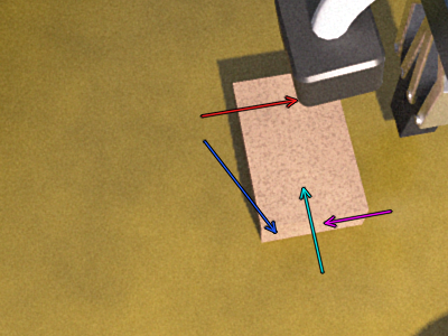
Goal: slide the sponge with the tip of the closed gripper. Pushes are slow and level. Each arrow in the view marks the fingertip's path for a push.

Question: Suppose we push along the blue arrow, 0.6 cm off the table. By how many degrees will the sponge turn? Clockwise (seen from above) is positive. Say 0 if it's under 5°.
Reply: -16
